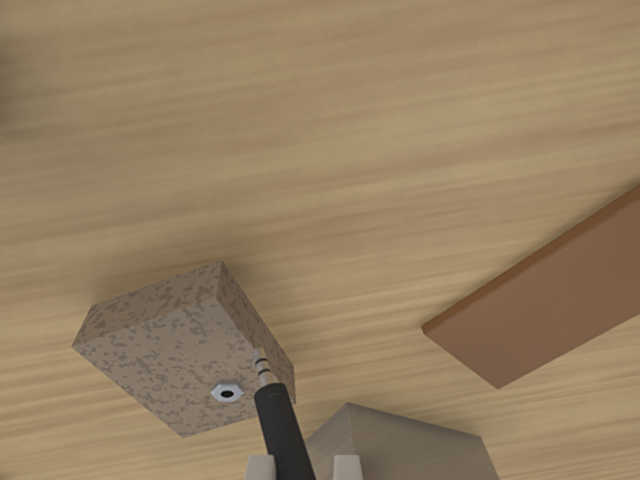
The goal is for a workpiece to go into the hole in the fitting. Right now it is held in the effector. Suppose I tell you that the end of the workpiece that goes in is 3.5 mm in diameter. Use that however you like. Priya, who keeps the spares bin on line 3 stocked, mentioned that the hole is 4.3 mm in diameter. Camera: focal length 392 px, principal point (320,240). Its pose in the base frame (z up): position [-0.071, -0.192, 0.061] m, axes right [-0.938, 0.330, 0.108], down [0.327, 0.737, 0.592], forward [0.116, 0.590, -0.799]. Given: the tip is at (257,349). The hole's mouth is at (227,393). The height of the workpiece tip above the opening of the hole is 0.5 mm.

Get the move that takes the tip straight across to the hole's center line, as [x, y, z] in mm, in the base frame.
[18.2, 16.2, 0.0]
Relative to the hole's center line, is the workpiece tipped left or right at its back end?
right
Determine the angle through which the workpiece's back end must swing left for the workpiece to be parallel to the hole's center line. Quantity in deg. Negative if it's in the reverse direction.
+15
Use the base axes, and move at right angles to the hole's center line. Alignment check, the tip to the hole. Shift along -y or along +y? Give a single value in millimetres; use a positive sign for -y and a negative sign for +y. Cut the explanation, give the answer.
-16.2
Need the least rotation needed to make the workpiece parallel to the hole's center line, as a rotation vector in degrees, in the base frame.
[9, 12, 0]
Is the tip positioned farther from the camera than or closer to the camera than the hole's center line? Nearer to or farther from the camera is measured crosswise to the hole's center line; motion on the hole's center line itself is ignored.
closer
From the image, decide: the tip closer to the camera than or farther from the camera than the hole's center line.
closer
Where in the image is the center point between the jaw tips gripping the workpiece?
(304,475)
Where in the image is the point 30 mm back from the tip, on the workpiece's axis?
(287,452)
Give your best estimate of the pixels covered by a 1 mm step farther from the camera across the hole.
1.8
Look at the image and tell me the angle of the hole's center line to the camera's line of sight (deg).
57°
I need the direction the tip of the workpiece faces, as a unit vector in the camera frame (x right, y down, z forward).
[-0.35, -0.62, 0.71]
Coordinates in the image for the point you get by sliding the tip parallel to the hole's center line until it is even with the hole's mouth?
(257,348)
